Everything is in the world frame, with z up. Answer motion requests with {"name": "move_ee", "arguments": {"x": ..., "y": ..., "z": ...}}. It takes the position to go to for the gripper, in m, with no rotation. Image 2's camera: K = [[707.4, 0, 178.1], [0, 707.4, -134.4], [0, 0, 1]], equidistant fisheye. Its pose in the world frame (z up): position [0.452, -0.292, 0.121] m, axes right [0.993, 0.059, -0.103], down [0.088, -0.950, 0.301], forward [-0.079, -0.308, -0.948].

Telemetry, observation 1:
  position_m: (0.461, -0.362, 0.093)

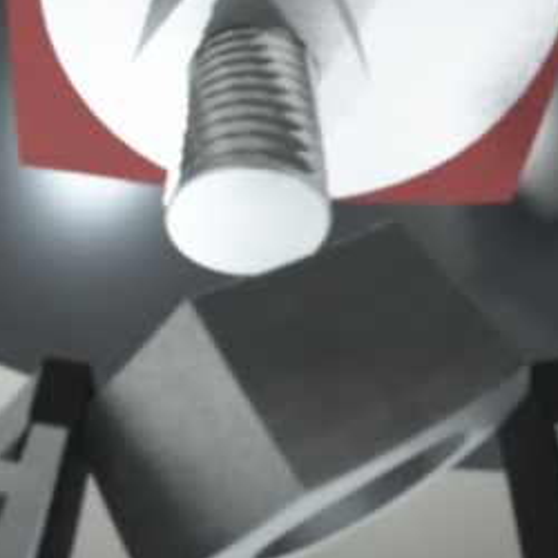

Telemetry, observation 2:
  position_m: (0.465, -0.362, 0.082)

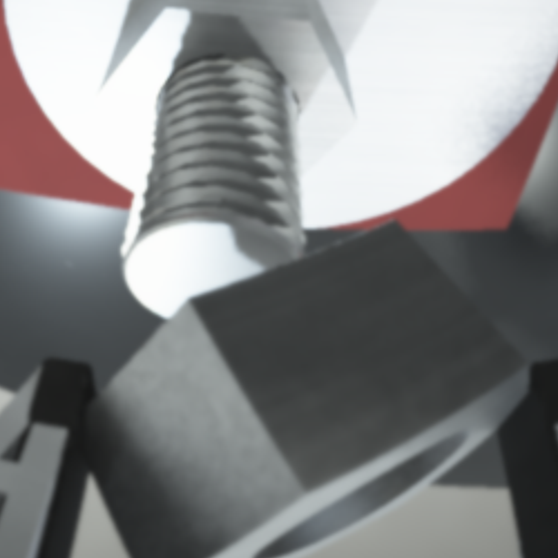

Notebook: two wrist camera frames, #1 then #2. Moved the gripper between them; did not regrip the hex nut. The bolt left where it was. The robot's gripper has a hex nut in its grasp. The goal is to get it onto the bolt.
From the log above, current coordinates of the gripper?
(0.465, -0.362, 0.082)

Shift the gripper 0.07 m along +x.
{"name": "move_ee", "arguments": {"x": 0.535, "y": -0.362, "z": 0.082}}
